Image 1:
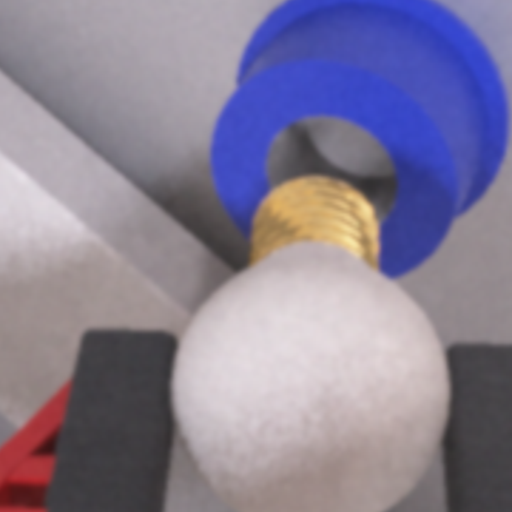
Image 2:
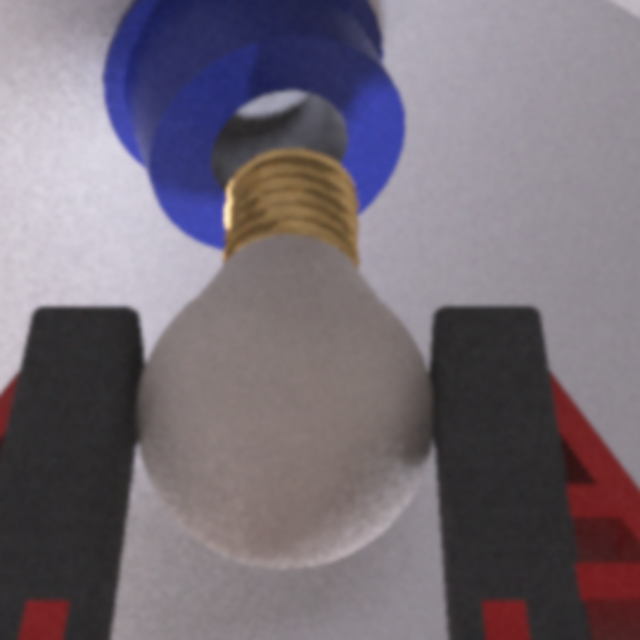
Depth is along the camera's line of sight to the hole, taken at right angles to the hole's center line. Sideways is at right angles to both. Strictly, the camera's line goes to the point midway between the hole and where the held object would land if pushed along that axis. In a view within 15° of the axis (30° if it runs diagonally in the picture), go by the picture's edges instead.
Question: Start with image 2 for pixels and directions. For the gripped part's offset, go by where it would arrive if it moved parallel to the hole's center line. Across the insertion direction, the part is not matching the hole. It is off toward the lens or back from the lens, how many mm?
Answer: Toward the lens, 1.1 mm.

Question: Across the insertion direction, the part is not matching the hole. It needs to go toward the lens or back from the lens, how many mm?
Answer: Back from the lens, 1.1 mm.

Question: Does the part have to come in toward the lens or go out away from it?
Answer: out

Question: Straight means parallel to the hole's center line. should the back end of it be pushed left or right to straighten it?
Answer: right

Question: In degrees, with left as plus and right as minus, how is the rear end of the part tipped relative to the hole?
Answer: +16.3°

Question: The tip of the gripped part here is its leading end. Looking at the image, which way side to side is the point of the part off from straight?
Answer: Right
